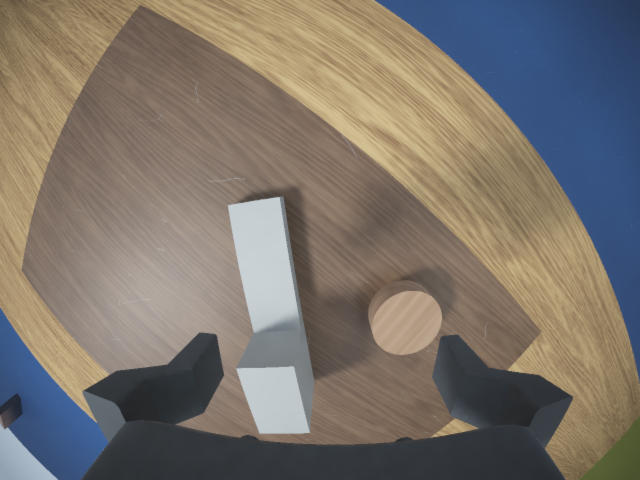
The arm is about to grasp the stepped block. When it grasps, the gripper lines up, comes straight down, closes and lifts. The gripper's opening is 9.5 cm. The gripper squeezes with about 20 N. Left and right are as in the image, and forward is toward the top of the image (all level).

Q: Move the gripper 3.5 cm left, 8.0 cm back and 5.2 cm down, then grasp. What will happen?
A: It's held firmly, and lifts cleanly.
